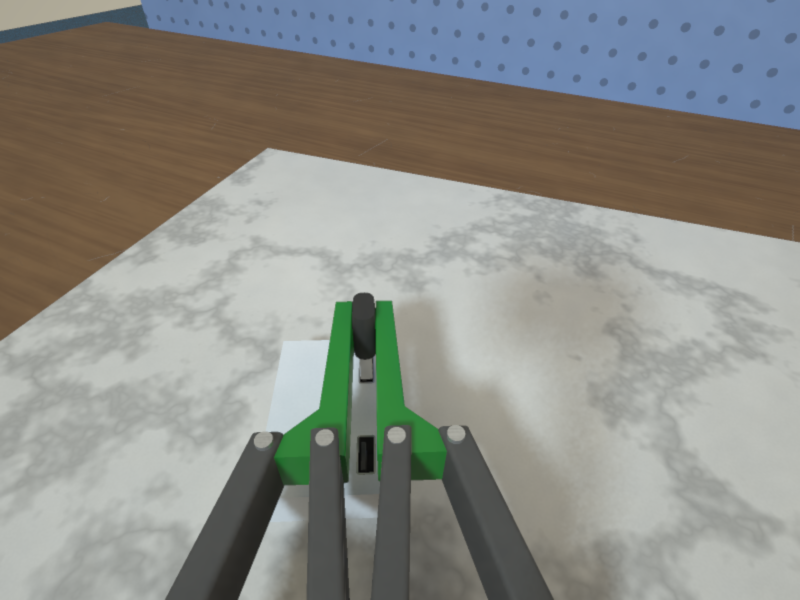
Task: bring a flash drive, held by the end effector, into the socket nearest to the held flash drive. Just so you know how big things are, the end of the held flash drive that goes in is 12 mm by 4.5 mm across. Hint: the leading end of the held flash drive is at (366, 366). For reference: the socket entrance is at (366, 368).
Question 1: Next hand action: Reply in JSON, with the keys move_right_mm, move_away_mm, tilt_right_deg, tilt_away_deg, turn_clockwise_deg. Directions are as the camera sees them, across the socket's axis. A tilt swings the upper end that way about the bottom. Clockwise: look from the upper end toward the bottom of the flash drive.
{"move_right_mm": 0.1, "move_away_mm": 0.3, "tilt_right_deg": 0, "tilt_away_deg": 0, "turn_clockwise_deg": 0}
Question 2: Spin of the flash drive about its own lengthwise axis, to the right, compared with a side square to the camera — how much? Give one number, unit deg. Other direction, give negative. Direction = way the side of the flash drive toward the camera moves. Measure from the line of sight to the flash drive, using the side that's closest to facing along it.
-3
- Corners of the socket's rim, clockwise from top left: (360, 356), (373, 355), (373, 382), (359, 382)
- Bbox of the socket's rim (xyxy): [359, 355, 373, 382]
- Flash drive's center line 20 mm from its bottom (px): (364, 329)
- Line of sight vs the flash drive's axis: 39°
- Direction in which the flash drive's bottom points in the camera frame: [-0.02, 0.74, 0.67]
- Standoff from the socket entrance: 2 mm
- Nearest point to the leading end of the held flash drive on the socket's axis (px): (366, 365)
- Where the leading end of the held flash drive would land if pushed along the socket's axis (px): (366, 369)
